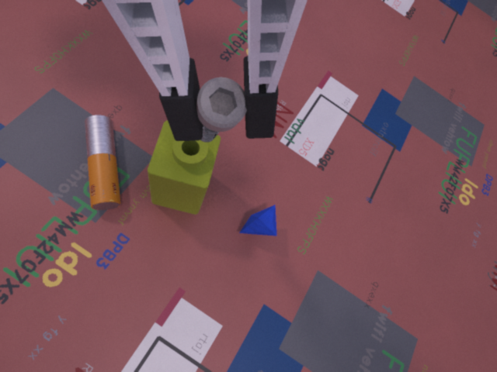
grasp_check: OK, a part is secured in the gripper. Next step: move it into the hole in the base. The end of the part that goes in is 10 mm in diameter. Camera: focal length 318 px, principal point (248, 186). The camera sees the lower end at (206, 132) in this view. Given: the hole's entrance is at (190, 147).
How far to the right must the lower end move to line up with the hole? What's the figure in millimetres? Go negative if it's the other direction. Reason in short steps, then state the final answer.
Lower end at (206, 132), hole at (190, 147)
Gap along the axis ≈ 25.5 mm
Pushed straight in, it lands at (200, 154)
Its miss has a component of 11.5 px to the right
Scale that way ≈ 1.8 px/mm
Offset = 11.5 / 1.8 = 6.4 mm
Answer: -6.4

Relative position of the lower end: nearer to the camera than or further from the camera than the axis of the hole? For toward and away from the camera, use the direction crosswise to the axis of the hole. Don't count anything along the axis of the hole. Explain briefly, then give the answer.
Lower end at (206, 132), hole at (190, 147)
Gap along the axis ≈ 25.5 mm
Pushed straight in, it lands at (200, 154)
Its miss has a component of 5.0 px nearer to the camera
Scale that way ≈ 1.59 px/mm
Offset = 5.0 / 1.59 = 3.1 mm
Answer: nearer

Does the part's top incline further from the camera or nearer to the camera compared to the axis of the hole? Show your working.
If it were straight, the part would be seen about 30° from end-on
It's seen about 10° from end-on
Its top leans 30 - 10 = 20° nearer to the camera, so its lower end points further from the camera
Answer: nearer
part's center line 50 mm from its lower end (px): (218, 110)
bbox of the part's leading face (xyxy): [196, 122, 215, 142]
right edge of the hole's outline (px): (199, 149)
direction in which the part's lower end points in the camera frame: [-0.21, -0.01, 0.98]
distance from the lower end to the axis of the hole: 7.1 mm
